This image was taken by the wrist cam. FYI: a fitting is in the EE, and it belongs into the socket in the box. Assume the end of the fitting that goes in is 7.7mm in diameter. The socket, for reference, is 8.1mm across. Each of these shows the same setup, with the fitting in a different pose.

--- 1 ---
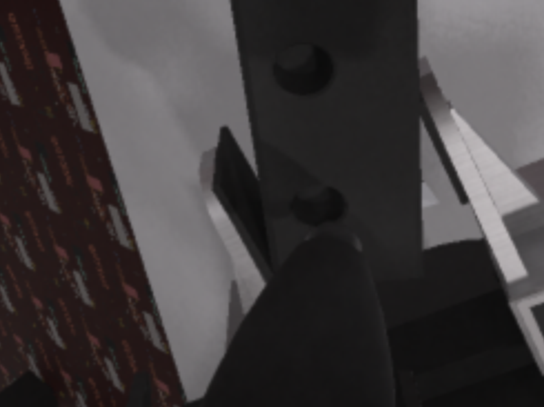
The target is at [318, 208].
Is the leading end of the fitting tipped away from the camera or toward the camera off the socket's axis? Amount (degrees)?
away, 5°

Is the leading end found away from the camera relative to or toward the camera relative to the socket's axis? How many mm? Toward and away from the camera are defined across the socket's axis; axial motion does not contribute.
toward, 2 mm
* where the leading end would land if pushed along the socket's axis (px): [330, 199]
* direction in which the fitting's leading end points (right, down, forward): [0.20, -0.45, 0.87]

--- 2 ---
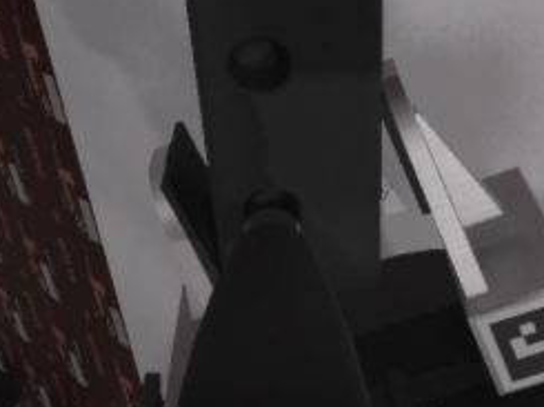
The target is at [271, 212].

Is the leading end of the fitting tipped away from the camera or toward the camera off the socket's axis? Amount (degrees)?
0°

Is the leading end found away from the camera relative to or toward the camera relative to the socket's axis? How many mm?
0 mm
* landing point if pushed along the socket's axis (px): [271, 211]
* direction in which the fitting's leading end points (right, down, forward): [0.00, -0.52, 0.86]

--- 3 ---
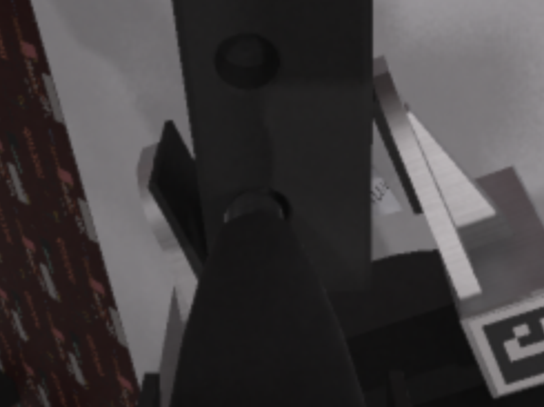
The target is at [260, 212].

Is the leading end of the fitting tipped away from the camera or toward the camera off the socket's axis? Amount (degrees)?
toward, 5°

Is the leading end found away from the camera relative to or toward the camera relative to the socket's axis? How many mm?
toward, 2 mm
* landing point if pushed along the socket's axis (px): [253, 202]
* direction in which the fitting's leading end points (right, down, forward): [-0.06, -0.59, 0.81]

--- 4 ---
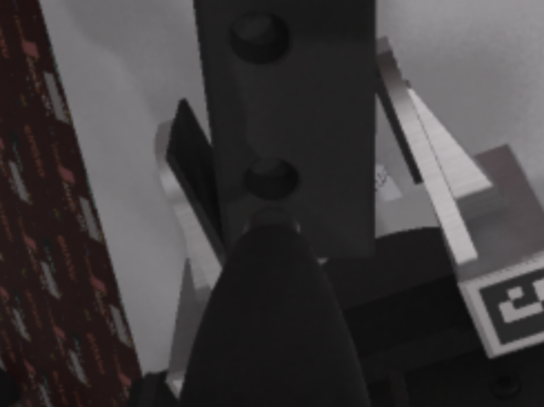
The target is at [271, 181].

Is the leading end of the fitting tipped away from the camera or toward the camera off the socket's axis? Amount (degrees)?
0°

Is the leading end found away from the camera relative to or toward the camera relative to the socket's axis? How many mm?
0 mm
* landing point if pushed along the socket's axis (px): [271, 181]
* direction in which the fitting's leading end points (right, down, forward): [0.00, -0.52, 0.86]

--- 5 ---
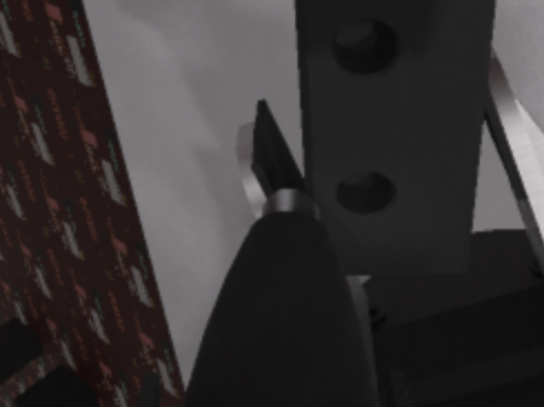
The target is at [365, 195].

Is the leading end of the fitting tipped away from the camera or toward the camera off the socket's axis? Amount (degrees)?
toward, 3°

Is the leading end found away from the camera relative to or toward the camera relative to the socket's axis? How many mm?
toward, 1 mm
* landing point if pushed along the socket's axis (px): [290, 192]
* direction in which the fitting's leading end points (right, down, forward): [0.06, -0.60, 0.80]
